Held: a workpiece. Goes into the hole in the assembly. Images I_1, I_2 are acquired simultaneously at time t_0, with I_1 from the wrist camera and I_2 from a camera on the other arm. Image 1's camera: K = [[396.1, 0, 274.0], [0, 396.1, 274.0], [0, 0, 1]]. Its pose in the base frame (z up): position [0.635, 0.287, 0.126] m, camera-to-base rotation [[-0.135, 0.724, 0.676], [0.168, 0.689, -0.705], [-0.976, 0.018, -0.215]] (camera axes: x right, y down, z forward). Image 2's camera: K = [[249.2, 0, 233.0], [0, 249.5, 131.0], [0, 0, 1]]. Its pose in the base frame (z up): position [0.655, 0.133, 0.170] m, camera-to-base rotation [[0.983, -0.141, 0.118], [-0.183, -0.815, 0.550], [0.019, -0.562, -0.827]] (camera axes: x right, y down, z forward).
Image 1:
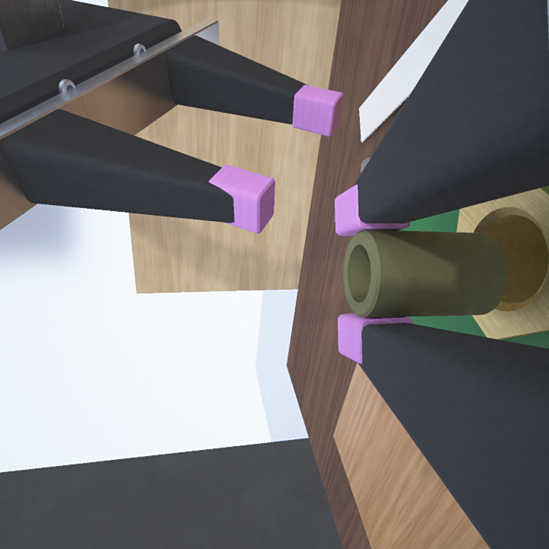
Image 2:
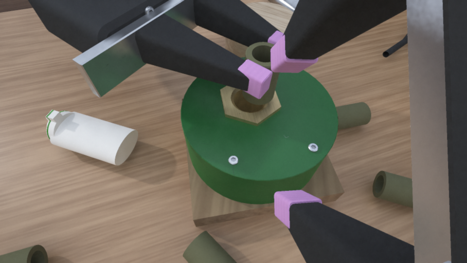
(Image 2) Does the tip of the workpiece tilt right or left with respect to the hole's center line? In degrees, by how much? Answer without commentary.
1° left

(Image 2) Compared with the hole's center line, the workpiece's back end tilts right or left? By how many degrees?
1° right

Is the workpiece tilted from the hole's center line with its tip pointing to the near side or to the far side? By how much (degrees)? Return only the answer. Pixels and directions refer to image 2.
2° to the far side

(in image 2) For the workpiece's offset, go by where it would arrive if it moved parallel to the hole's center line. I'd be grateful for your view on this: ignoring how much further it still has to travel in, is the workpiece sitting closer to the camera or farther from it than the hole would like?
farther

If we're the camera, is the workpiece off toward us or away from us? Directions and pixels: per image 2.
away from us
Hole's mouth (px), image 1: [502, 259]
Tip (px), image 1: [476, 274]
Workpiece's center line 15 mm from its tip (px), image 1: [416, 273]
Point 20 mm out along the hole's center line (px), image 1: [423, 260]
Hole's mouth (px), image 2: [250, 97]
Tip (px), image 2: [258, 92]
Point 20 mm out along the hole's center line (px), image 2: [252, 73]
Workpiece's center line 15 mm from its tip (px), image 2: [261, 74]
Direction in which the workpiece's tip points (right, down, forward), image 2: [-0.03, 0.54, 0.84]
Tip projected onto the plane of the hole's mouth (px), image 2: [257, 97]
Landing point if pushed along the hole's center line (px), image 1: [492, 273]

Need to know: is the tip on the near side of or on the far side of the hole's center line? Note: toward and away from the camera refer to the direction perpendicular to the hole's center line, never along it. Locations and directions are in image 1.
Far side
